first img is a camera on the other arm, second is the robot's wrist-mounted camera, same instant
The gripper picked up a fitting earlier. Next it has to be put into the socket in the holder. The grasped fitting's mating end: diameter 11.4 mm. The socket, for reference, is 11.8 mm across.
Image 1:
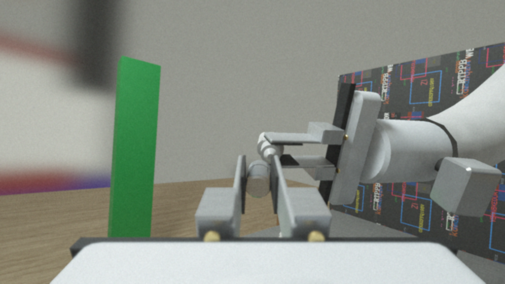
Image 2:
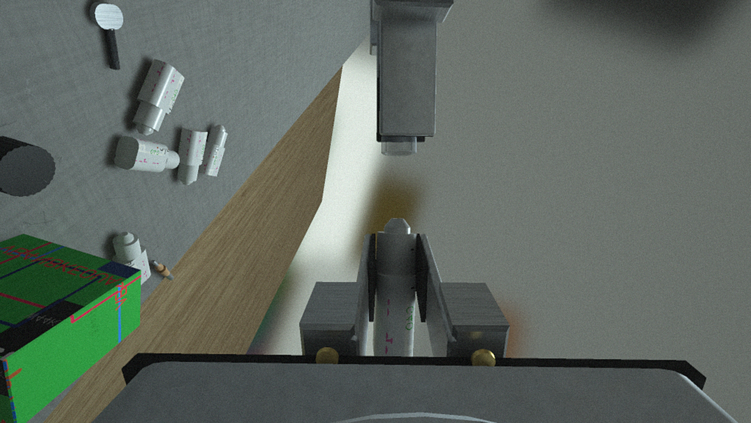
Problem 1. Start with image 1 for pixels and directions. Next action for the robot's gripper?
Tilt the fitting's back end 2.8° toward the viewer, pivoting on its tip. Move the fitting 7 mm to the left and 1 mm toward the viewer. Then guide it straight in.
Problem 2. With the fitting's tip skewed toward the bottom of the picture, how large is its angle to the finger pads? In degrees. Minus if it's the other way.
-2.8
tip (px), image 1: (270, 156)
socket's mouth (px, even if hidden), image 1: (259, 170)
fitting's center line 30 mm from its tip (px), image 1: (270, 146)
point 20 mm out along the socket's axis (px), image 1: (261, 159)
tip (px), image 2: (397, 218)
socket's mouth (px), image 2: (398, 153)
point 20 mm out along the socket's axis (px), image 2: (398, 197)
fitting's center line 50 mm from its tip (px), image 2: (392, 333)
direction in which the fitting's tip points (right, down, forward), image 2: [0.05, -1.00, 0.00]
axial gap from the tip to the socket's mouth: 29 mm
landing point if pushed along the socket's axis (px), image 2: (397, 150)
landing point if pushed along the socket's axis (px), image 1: (270, 172)
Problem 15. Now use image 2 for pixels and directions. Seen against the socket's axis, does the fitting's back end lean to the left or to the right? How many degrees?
left, 2.8°
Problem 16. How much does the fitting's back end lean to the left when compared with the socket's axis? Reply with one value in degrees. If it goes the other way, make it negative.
2.8
